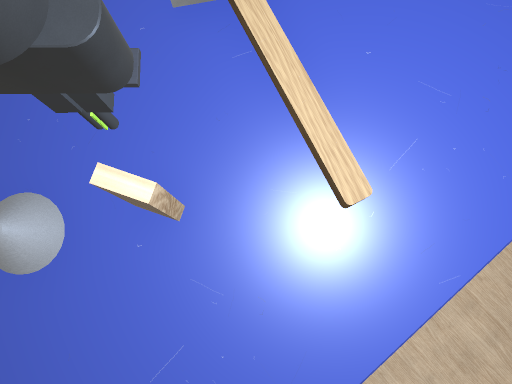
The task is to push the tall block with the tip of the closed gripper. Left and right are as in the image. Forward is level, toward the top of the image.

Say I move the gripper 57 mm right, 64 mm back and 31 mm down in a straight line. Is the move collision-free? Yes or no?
No
